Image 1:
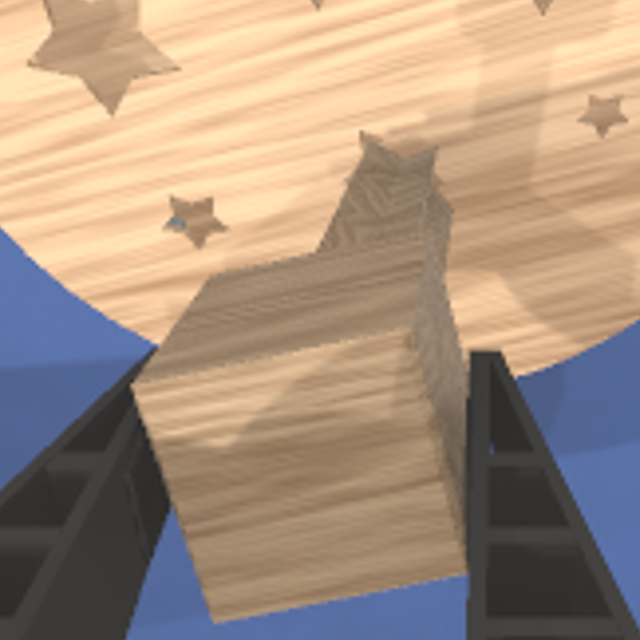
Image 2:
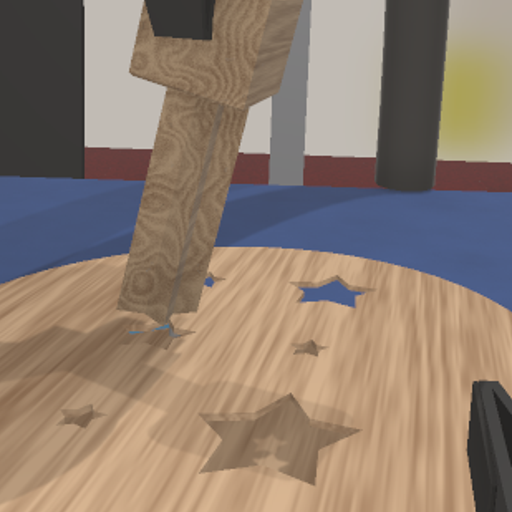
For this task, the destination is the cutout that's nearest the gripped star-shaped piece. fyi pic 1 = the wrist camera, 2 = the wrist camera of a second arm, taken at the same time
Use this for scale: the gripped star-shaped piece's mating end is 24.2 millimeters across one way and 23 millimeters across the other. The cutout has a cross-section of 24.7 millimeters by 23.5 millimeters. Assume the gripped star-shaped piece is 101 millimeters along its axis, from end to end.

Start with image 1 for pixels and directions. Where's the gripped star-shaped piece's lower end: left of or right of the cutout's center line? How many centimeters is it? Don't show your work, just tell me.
Right, 0.24 cm

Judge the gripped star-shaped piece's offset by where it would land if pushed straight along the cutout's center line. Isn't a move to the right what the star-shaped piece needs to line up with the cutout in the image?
No

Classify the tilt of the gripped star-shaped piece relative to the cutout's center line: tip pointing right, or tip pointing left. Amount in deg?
Right, 2.9°

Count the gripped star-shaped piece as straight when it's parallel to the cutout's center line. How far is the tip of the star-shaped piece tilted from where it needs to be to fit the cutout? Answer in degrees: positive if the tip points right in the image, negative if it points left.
+2.9°

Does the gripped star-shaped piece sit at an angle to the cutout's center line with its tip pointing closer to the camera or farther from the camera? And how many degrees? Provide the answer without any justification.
Farther, 13.5°

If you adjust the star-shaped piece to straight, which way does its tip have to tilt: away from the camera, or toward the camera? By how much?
Toward the camera, 13.5 degrees

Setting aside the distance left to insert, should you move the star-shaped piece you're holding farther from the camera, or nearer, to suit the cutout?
Farther
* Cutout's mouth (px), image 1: (393, 169)
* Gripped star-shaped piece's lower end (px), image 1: (400, 187)
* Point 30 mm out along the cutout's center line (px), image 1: (378, 248)
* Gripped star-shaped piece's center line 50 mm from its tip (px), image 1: (368, 288)
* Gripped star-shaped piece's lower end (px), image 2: (155, 304)
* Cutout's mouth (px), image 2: (154, 333)
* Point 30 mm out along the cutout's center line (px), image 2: (155, 240)
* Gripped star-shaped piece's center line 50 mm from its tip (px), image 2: (192, 151)
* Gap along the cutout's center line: 1.11 cm
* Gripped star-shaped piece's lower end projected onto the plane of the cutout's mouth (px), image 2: (154, 338)
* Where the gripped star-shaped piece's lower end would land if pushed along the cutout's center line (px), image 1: (405, 161)

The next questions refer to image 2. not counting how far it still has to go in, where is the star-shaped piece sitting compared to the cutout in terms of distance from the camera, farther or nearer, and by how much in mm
nearer, 3.6 mm

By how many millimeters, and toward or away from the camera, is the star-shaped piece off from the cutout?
3.6 mm toward the camera.
